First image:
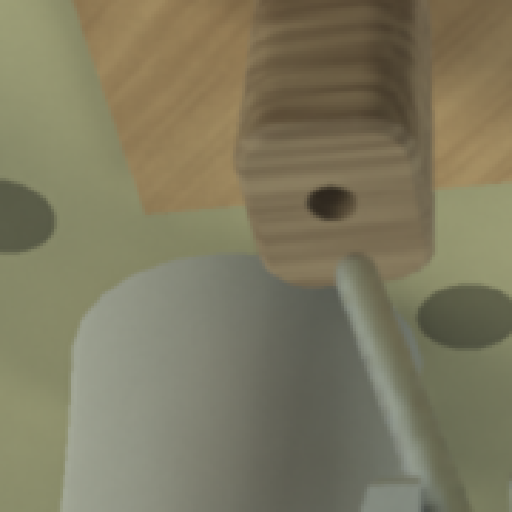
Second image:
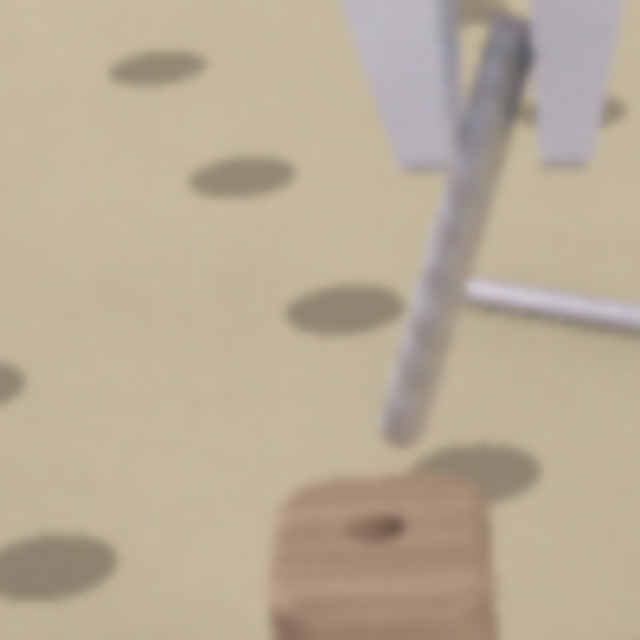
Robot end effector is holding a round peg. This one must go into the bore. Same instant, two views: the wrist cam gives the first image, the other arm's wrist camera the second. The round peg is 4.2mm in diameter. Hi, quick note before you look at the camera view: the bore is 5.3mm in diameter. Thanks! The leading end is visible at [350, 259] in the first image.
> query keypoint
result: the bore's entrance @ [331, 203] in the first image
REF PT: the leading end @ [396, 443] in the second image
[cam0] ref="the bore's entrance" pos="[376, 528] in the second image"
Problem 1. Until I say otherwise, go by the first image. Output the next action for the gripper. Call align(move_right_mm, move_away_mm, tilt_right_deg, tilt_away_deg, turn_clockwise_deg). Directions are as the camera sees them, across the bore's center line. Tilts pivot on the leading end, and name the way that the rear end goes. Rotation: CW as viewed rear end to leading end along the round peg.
align(-2.2, 1.0, -18, 2, 0)
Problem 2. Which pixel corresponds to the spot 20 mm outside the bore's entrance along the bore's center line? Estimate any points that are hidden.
[321, 371]
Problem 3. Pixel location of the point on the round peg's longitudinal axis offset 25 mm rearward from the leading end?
[434, 482]
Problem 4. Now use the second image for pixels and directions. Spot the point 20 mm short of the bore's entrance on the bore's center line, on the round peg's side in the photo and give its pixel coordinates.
[358, 318]
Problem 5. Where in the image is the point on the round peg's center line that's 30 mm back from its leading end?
[487, 128]
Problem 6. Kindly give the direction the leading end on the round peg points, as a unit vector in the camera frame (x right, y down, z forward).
[-0.22, 0.84, 0.50]
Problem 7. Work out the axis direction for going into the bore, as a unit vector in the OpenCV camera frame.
[0.09, 0.88, 0.47]
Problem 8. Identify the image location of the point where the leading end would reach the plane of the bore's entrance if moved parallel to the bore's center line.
[403, 524]
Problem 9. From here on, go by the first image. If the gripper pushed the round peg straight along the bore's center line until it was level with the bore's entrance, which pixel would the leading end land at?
[353, 197]
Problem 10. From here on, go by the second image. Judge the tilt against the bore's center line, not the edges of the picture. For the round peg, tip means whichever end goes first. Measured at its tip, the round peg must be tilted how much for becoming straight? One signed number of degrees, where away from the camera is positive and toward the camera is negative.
-3°
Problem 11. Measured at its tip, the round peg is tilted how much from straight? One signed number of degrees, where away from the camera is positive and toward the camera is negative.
+3°
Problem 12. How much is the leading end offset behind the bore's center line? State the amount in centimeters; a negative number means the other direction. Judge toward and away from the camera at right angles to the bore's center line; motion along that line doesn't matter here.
0.04
